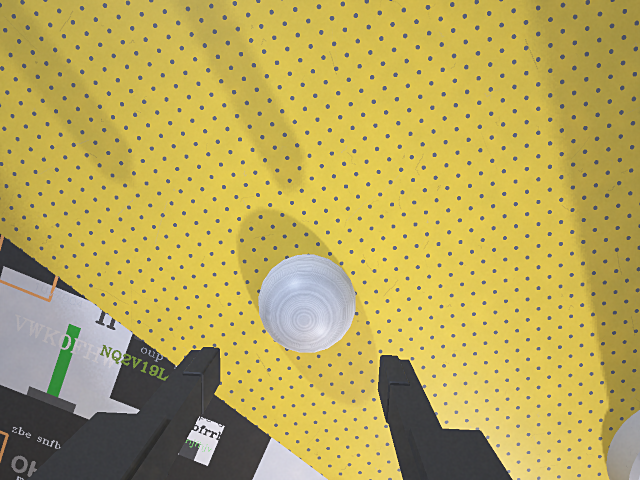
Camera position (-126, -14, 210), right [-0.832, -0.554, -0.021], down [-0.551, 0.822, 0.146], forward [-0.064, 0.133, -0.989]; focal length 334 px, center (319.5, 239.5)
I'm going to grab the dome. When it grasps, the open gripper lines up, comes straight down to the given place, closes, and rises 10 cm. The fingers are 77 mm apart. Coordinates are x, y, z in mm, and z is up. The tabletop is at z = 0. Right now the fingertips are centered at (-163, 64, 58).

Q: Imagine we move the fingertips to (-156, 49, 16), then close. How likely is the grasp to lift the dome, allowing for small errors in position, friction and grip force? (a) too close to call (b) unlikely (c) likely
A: a
